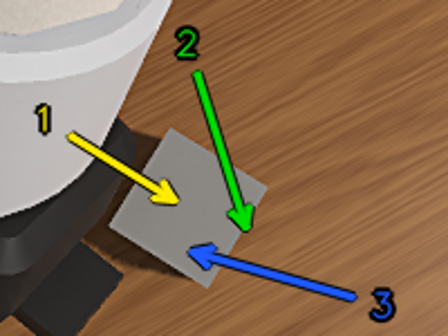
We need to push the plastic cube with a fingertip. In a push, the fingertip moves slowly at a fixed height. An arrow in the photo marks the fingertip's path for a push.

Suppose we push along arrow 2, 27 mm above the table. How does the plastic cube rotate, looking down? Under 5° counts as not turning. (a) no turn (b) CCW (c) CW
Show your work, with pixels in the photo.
The push goes from [197, 74] to [245, 227].
In the photo, it goes mostly down.
The center of mass is at [189, 209].
The push's line passes right of the center of mass.
Pushing down, right of the center of mass, turns it clockwise.
Answer: c
